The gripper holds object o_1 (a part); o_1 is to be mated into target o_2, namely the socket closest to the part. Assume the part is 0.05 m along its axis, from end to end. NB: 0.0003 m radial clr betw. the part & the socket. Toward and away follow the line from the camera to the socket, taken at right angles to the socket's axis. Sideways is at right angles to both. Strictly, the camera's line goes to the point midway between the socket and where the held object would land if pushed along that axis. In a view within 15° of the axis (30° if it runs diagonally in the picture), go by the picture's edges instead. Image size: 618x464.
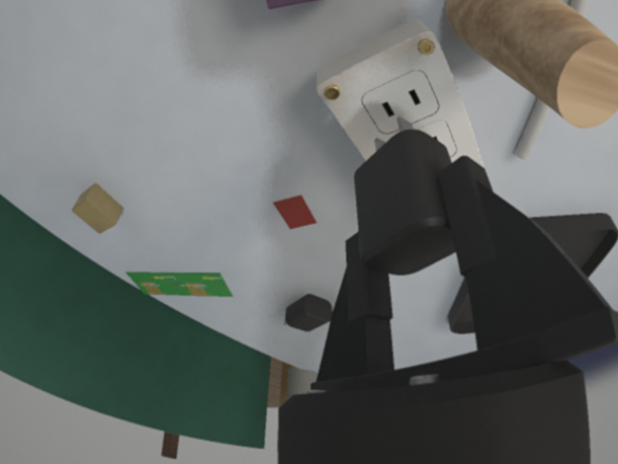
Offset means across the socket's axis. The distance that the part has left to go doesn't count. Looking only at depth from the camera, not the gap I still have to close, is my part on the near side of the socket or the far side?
It's on the near side.
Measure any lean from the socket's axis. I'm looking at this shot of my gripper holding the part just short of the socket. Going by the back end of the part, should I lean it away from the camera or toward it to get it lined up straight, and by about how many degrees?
Toward the camera, 9.0°
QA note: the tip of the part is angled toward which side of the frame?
Right
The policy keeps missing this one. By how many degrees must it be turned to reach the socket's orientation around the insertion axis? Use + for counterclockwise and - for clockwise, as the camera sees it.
-25.9°
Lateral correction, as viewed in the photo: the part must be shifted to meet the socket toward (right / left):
Right
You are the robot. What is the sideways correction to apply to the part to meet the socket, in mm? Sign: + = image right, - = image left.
+7.0 mm
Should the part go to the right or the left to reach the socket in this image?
The right
